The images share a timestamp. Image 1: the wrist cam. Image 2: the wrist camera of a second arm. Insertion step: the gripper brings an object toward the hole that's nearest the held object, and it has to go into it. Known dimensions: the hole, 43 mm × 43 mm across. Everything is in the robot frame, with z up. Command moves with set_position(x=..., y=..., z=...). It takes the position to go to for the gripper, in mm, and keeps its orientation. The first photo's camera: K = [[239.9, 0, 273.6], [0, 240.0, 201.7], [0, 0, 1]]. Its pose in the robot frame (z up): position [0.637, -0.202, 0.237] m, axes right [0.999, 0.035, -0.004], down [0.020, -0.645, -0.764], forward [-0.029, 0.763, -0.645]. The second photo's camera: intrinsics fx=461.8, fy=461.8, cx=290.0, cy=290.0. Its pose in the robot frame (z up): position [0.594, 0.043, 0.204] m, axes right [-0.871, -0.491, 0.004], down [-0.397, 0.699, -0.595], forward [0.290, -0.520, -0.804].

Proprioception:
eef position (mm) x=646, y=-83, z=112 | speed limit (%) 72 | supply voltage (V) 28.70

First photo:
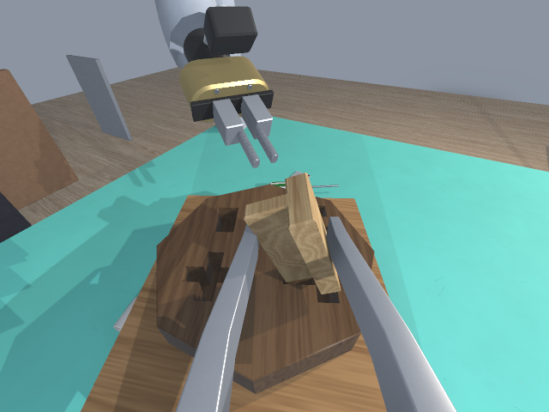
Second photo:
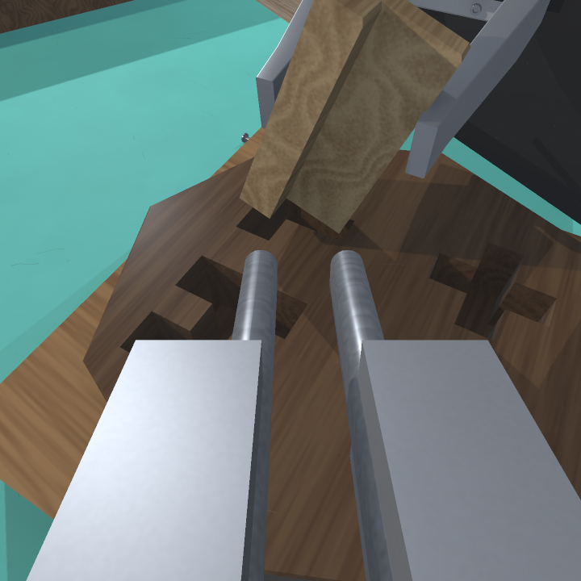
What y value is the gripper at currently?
-83 mm

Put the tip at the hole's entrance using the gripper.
set_position(x=646, y=-83, z=104)

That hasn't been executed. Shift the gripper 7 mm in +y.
set_position(x=646, y=-76, z=112)
